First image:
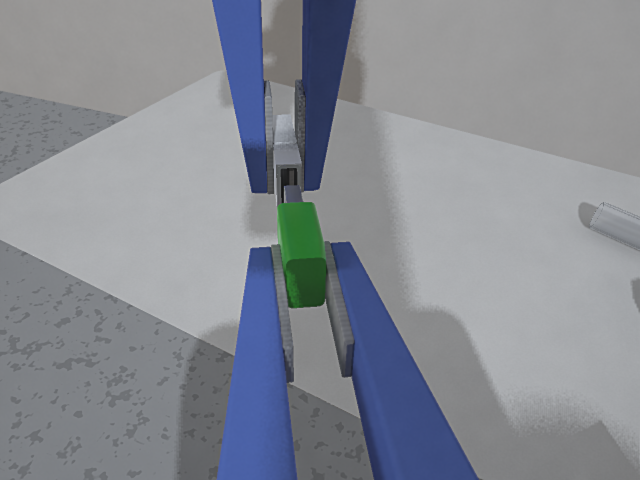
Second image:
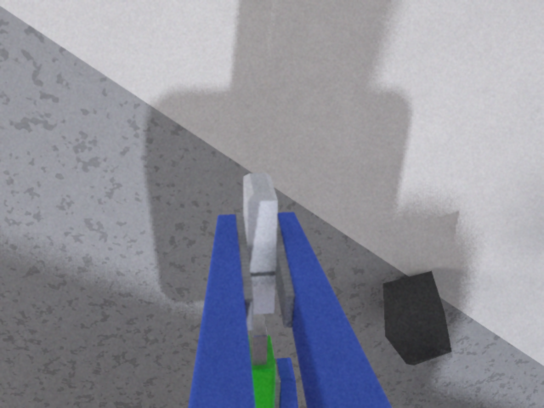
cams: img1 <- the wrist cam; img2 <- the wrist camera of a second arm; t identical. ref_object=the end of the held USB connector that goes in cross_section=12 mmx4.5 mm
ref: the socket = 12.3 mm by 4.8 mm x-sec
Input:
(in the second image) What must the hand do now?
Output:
It's lined up and straight, so slide it straight in.
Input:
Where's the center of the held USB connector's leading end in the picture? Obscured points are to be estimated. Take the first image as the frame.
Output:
[292, 203]
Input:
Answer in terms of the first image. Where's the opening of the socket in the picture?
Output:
[289, 186]
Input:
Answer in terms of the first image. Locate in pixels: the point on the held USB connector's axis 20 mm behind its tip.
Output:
[299, 245]
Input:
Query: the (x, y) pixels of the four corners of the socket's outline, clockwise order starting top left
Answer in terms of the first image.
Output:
[280, 168], [297, 167], [297, 204], [281, 205]
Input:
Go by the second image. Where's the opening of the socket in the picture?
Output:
[258, 296]
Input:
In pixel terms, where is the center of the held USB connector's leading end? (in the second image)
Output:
[258, 321]
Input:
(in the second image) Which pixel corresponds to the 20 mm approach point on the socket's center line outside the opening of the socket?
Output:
[257, 347]
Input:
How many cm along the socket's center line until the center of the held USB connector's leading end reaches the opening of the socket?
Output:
0.96 cm
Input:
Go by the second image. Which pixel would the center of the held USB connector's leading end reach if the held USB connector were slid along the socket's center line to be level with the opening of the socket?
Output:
[258, 296]
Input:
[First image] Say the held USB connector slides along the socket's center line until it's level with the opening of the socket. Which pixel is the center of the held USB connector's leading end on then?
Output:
[289, 186]
